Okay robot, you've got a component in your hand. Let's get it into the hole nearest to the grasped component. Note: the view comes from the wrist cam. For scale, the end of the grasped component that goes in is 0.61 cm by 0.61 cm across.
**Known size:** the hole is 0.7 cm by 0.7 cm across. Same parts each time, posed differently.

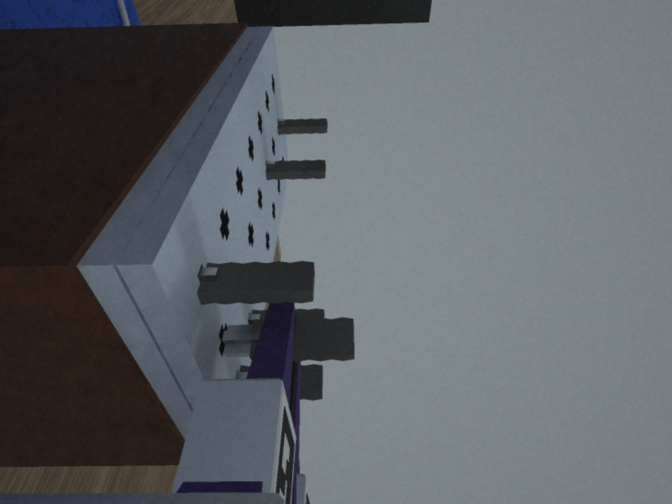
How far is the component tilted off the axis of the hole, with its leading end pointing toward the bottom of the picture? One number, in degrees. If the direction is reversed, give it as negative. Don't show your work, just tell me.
0
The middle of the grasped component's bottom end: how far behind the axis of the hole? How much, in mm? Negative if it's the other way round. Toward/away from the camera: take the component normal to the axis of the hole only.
-4.7
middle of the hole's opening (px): [224, 339]
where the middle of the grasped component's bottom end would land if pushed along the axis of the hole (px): [217, 341]
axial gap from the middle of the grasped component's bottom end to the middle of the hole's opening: 2.1 mm

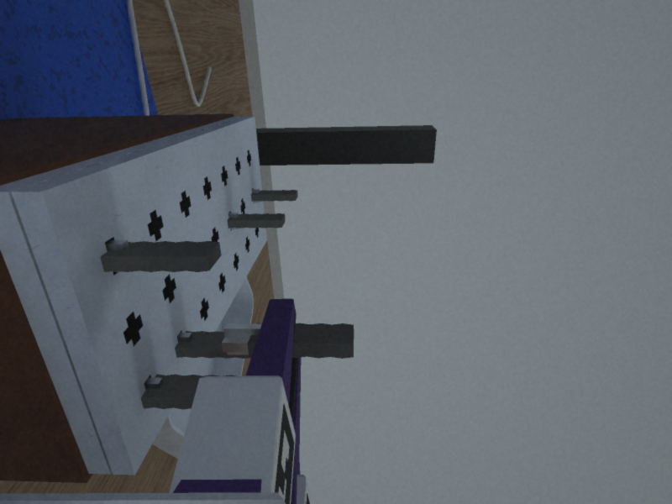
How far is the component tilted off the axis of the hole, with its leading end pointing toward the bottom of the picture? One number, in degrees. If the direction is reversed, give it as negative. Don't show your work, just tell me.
0
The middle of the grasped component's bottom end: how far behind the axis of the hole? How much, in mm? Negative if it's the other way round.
-3.9
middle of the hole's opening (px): [133, 328]
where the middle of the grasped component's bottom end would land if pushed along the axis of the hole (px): [122, 338]
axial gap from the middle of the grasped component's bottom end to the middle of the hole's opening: 22.2 mm

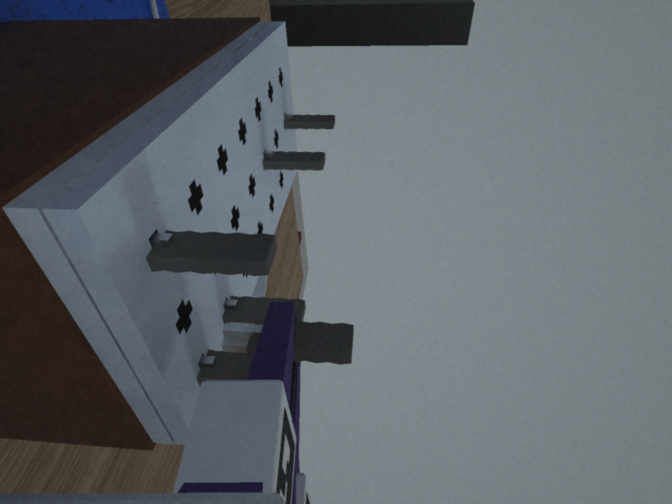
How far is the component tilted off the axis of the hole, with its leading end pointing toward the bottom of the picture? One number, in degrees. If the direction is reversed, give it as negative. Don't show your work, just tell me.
0
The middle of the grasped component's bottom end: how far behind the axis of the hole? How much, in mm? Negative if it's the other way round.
1.3
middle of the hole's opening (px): [184, 316]
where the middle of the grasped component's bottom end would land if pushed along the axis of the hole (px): [185, 334]
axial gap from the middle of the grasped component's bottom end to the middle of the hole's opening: 8.9 mm

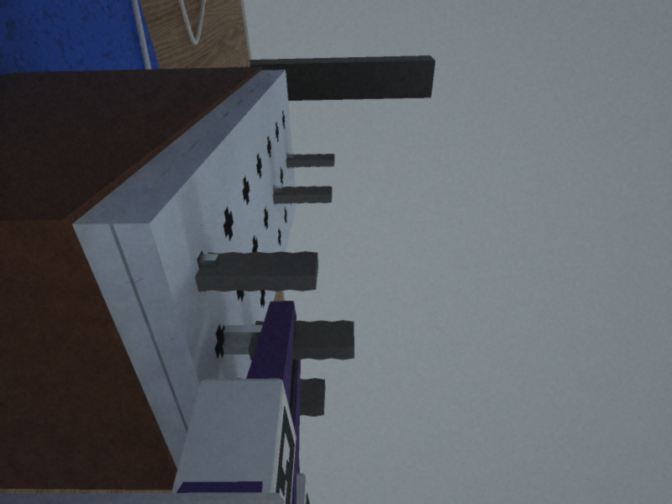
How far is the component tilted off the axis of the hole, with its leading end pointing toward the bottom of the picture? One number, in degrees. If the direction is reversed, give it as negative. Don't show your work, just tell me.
0
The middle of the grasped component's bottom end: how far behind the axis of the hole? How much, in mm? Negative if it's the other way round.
-0.2
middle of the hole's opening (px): [220, 341]
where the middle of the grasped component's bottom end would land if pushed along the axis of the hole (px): [220, 339]
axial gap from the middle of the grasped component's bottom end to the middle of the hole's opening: 1.3 mm

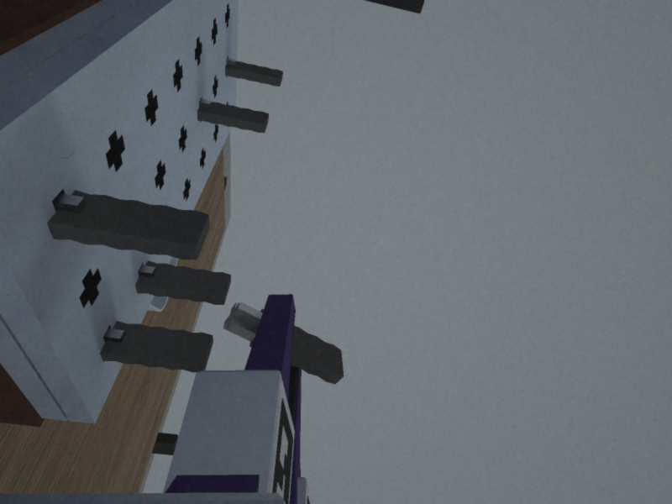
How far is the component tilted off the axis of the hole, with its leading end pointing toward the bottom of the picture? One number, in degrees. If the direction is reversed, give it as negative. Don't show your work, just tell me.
-17
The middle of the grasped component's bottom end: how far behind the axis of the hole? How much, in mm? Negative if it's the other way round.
2.0
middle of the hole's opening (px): [90, 287]
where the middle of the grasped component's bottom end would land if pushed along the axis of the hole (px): [94, 295]
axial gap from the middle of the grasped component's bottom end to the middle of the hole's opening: 25.3 mm

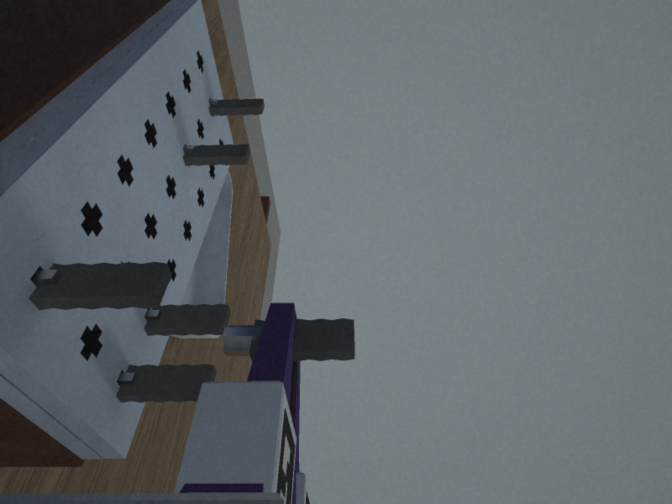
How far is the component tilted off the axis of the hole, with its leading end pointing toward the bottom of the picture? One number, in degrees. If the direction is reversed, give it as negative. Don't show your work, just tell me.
0
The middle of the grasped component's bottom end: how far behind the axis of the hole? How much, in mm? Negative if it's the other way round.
0.0
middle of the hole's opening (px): [91, 342]
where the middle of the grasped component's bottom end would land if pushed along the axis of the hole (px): [91, 342]
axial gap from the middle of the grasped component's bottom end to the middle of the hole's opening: 28.1 mm

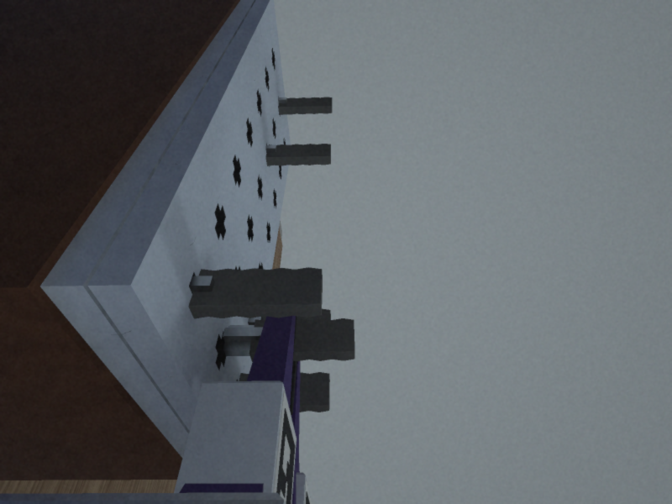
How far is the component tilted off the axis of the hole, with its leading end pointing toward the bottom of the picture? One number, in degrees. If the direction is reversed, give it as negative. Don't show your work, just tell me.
0
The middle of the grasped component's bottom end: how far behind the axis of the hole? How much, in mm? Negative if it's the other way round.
2.9
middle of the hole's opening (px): [221, 350]
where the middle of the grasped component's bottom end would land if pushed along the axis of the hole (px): [226, 340]
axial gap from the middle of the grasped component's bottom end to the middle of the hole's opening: 0.1 mm

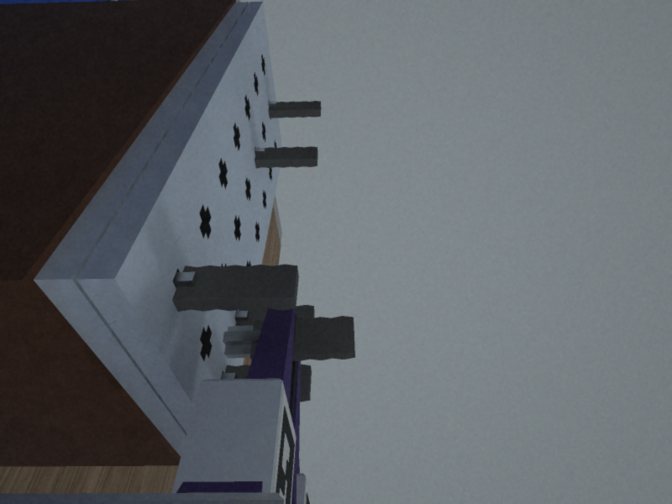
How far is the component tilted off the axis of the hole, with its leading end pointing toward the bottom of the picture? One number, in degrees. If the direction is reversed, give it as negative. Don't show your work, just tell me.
2
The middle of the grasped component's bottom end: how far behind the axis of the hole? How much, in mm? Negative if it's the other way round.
-1.4
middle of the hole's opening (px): [206, 342]
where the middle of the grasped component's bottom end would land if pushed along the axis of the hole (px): [203, 342]
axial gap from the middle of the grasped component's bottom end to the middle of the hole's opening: 4.9 mm
